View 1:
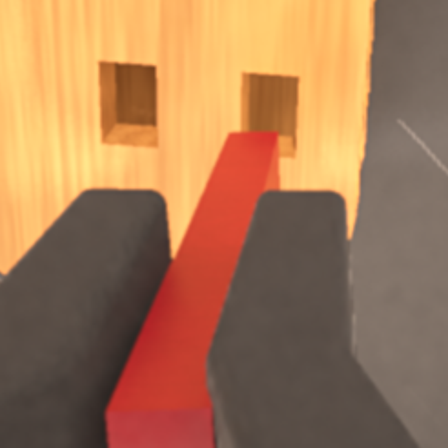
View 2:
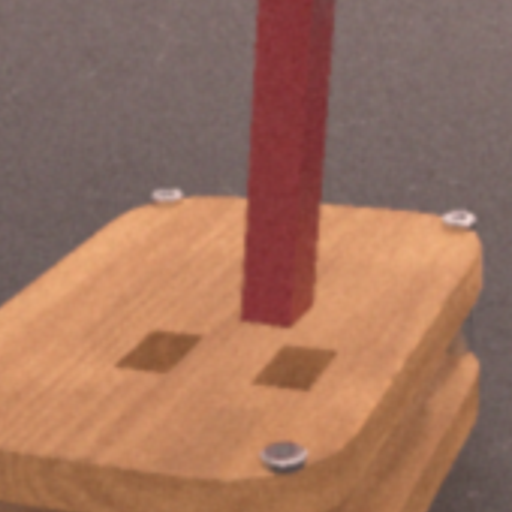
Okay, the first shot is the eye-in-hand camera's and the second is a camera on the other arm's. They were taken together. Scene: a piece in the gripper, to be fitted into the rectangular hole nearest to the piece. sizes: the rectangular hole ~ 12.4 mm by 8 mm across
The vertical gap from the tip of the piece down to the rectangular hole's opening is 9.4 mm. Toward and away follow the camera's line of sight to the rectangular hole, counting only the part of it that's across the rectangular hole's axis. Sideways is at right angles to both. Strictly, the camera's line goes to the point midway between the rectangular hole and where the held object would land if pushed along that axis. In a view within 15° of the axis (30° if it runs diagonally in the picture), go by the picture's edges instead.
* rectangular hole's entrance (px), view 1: (269,115)
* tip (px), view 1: (255,171)
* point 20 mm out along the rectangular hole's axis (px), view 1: (246,176)
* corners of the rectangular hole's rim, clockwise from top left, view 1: (241,71), (299,76), (296,158), (239,154)
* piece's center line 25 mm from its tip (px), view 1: (235,239)
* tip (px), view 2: (277,313)
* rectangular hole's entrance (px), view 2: (295,367)
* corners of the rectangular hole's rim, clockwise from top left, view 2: (283,344), (339,350), (308,391), (249,384)
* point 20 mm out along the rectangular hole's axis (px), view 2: (288,221)
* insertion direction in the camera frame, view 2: [0.05, 0.89, 0.45]
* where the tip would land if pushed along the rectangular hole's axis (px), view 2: (281,380)
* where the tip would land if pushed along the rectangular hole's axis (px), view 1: (265,143)
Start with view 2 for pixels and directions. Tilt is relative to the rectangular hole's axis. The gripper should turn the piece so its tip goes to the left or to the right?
So the tip goes to the right.
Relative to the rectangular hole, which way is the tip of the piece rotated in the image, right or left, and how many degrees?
Left, 6 degrees
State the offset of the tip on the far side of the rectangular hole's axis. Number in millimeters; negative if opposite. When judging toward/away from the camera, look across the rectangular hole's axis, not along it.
-3.8
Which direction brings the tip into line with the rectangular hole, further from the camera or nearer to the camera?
further
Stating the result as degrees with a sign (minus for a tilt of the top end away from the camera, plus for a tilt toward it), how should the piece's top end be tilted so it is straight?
+6°
